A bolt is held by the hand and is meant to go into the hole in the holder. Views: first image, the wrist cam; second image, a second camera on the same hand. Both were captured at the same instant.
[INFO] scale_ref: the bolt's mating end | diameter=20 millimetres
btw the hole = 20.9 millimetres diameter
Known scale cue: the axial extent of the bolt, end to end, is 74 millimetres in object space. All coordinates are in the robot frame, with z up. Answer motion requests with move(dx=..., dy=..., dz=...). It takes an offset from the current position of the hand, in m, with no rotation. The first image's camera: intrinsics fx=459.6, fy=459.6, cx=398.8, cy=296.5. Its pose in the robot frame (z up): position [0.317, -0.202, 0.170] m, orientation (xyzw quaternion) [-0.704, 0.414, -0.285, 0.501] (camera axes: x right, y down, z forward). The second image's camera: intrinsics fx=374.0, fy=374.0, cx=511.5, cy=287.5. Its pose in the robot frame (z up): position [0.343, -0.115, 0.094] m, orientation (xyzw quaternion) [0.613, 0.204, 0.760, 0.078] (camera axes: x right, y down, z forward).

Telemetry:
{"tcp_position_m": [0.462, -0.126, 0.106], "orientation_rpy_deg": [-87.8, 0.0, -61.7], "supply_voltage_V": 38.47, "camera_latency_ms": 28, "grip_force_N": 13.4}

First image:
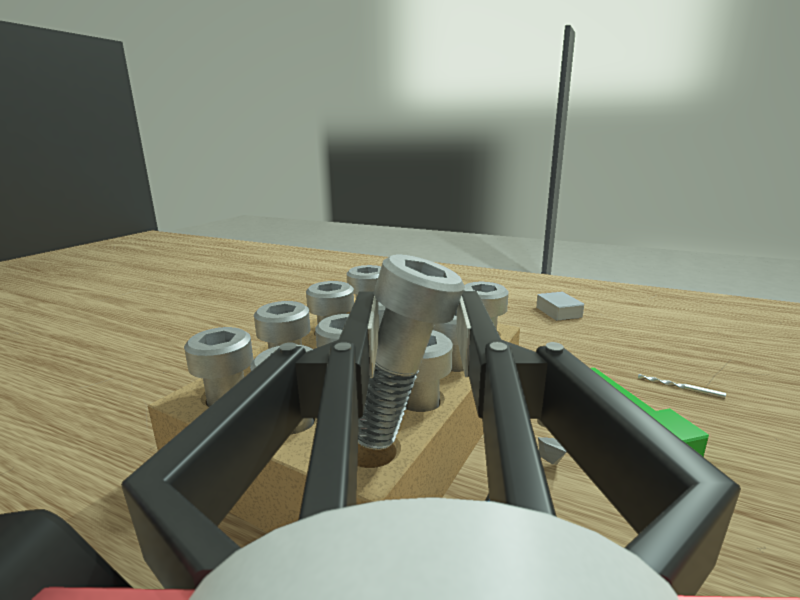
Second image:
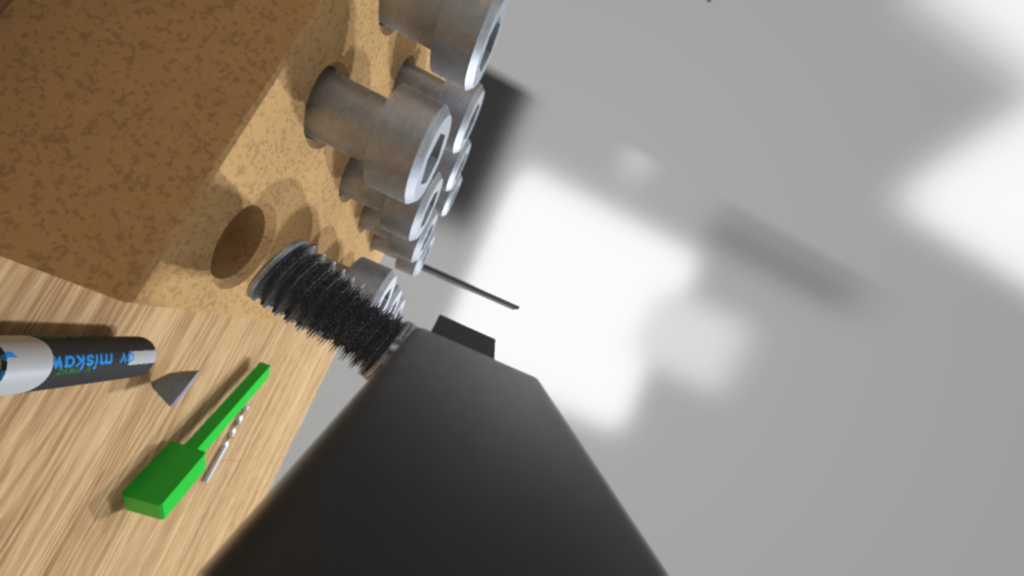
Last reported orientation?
[-87.8, 0.0, -61.7]
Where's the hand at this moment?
[0.462, -0.126, 0.106]
